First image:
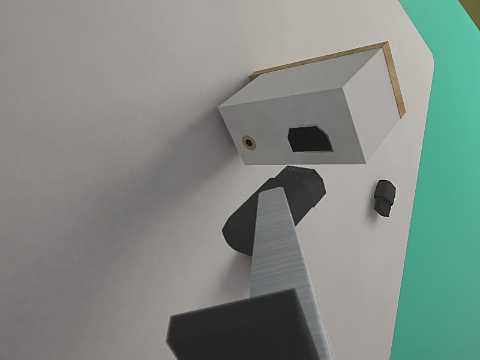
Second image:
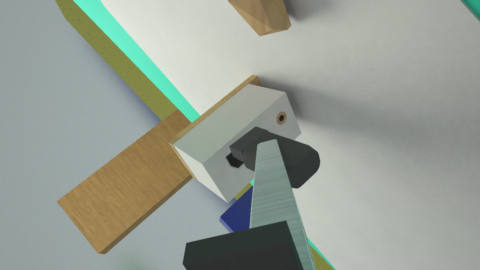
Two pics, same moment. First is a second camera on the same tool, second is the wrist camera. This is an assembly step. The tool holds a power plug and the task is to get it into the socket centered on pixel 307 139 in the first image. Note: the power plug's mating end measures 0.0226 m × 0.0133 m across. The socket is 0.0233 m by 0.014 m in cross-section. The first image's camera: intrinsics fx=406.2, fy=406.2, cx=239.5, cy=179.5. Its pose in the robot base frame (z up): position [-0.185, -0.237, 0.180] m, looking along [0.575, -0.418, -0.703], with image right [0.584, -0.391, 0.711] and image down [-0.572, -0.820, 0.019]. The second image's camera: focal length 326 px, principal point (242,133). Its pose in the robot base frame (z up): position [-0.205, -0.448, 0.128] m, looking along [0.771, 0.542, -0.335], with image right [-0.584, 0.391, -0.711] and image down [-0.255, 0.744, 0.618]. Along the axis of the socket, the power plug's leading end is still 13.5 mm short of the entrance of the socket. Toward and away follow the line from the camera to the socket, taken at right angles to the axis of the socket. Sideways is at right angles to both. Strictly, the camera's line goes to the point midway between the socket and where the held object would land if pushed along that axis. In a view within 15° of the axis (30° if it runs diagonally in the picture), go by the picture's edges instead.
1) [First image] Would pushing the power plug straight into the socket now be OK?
No. Roll the power plug 7 degrees anticlockwise, as seen from its tail end. Move the power plug 12 mm to the left and 8 mm nearer to the camera. Then slide it straight in.
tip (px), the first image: (303,178)
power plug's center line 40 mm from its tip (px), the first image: (254,229)
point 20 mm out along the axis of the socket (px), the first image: (286,161)
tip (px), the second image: (245,144)
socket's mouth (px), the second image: (242,153)
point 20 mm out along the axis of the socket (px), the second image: (261,162)
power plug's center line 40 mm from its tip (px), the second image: (293,164)
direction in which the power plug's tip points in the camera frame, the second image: [-0.62, -0.23, 0.75]
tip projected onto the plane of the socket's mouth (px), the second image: (233,138)
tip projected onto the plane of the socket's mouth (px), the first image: (317,162)
